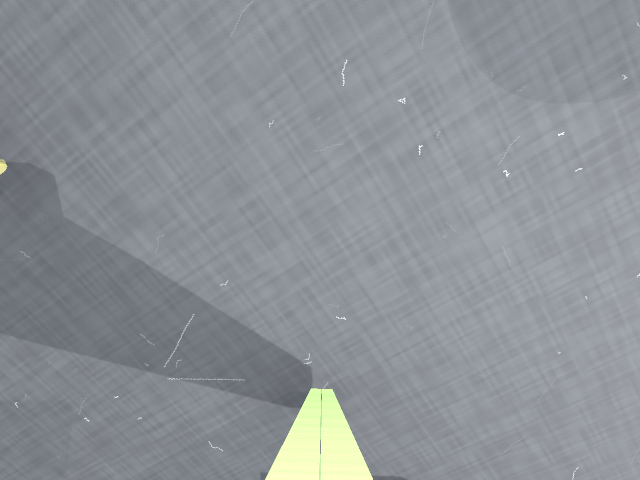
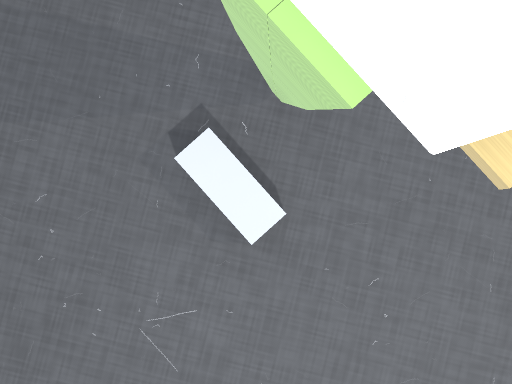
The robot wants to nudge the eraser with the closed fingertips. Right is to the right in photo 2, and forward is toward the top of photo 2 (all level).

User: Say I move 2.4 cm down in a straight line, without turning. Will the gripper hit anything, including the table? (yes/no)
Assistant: yes
